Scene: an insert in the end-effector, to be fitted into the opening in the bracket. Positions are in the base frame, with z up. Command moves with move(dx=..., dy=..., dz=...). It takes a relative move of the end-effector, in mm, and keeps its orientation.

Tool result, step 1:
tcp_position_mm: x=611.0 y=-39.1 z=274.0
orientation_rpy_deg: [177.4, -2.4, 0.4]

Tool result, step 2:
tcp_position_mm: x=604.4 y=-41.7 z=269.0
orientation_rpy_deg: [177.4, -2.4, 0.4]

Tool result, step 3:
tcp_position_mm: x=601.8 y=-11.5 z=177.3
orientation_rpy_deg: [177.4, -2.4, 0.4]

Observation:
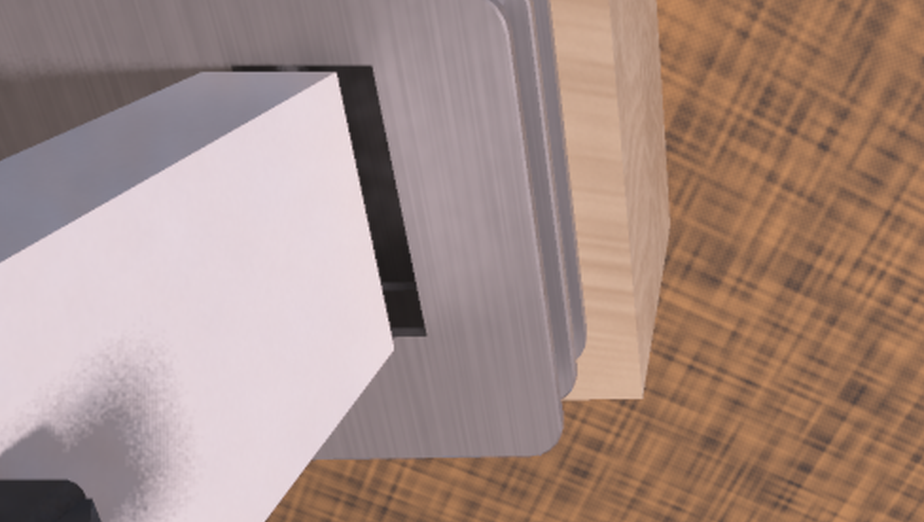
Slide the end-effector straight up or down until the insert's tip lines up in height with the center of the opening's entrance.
move(dx=0.0, dy=0.0, dz=-3.4)

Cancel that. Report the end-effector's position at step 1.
x=611.0 y=-39.1 z=274.0

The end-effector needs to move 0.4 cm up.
move(dx=0.0, dy=0.0, dz=4.0)
